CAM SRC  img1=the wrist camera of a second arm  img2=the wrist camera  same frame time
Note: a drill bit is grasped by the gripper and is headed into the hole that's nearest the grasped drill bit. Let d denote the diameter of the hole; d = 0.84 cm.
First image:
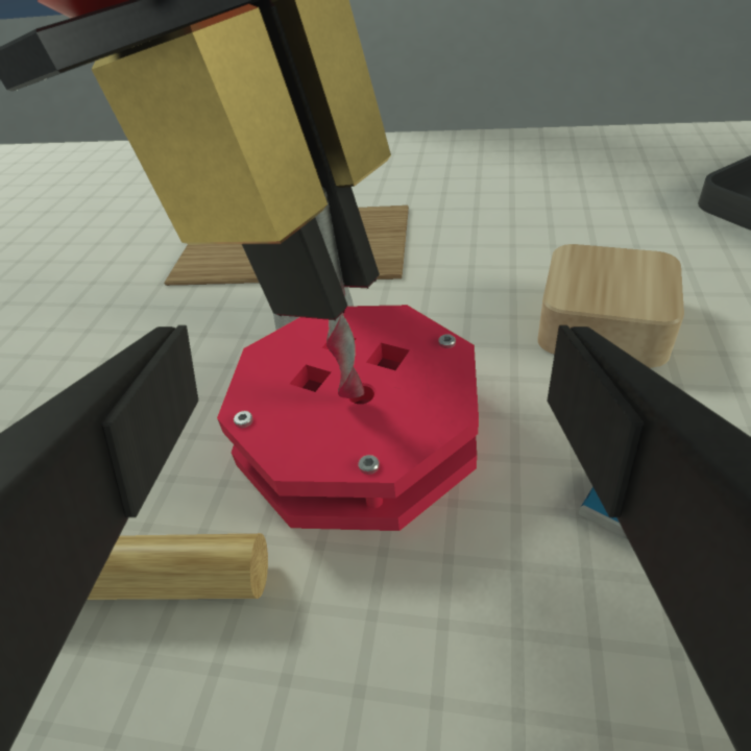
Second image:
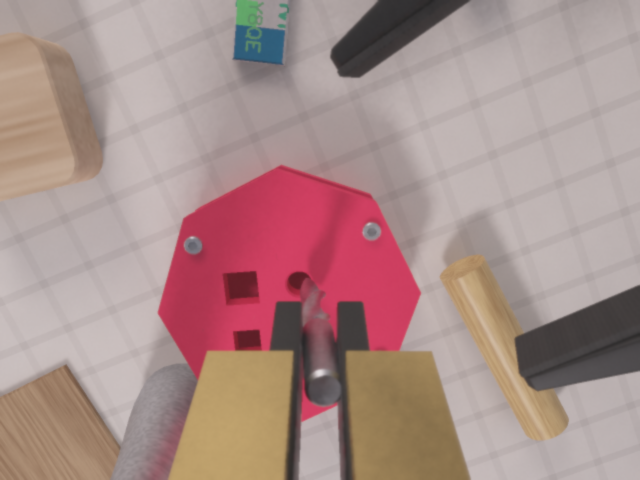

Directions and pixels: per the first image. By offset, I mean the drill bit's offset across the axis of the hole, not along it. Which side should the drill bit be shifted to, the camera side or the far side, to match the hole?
The far side, 3 mm.
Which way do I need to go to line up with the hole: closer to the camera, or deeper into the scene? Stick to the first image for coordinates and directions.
Deeper into the scene.
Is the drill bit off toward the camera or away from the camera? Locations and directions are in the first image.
toward the camera
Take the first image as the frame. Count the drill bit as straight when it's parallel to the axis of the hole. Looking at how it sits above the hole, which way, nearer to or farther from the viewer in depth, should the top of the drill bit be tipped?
Away from the viewer
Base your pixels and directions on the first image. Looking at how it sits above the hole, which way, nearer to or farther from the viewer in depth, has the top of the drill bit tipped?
Toward the viewer
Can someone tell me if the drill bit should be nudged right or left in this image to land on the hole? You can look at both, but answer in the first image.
It should be nudged right.
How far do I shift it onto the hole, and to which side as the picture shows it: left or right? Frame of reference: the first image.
3 mm to the right
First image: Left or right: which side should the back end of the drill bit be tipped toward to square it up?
Right
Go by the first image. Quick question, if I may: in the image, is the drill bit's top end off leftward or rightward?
It is off 2° leftward.
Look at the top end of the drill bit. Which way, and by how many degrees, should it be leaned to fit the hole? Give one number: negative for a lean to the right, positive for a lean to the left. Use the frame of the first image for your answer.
-2°
